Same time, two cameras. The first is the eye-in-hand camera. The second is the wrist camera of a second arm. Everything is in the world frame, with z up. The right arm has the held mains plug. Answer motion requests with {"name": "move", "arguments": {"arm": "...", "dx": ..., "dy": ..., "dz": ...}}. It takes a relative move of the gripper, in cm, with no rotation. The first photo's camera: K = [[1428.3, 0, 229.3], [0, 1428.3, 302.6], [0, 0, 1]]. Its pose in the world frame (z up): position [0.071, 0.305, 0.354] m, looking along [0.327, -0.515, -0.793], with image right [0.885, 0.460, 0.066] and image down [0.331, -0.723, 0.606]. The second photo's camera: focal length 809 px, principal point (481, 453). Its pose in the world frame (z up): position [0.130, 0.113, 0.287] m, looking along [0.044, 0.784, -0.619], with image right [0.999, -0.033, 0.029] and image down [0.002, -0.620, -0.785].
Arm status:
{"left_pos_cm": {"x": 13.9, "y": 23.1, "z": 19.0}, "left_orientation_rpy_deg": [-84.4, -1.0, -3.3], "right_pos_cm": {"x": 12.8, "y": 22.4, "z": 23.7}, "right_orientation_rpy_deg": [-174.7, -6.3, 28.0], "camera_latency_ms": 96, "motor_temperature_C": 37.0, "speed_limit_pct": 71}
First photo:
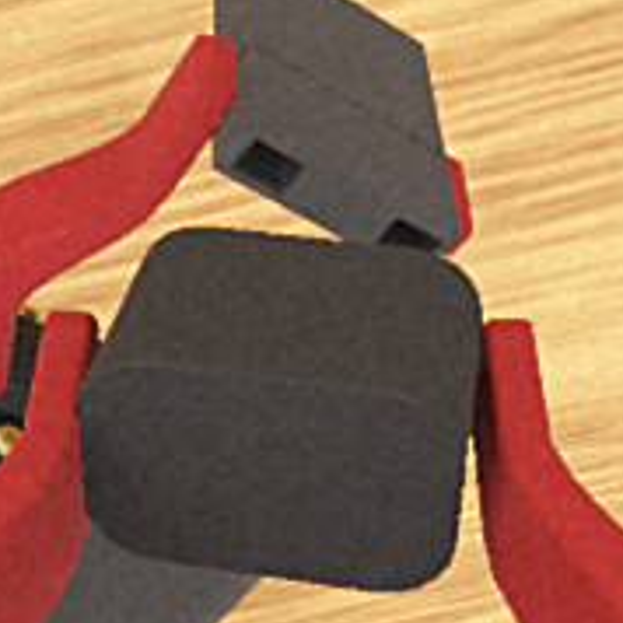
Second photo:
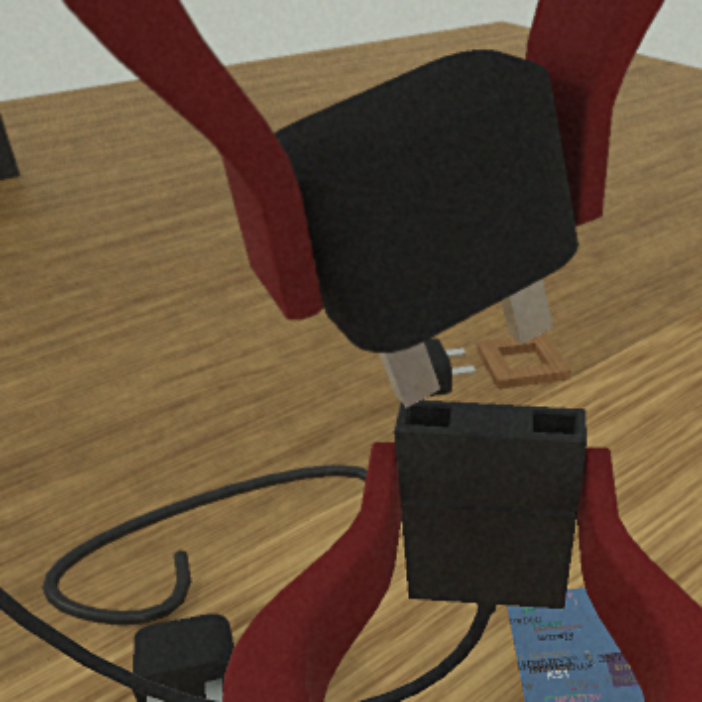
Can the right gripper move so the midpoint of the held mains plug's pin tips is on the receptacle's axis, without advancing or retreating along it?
{"name": "move", "arguments": {"arm": "right", "dx": 0.3, "dy": -0.1, "dz": 0.0}}

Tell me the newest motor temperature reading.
37.0 C

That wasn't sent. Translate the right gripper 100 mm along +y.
{"name": "move", "arguments": {"arm": "right", "dx": 0.0, "dy": 10.0, "dz": 0.0}}
